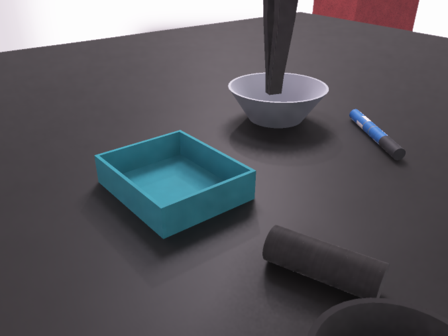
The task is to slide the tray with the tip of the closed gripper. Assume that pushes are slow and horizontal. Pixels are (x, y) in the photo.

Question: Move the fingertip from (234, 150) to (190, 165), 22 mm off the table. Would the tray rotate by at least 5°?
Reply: No.
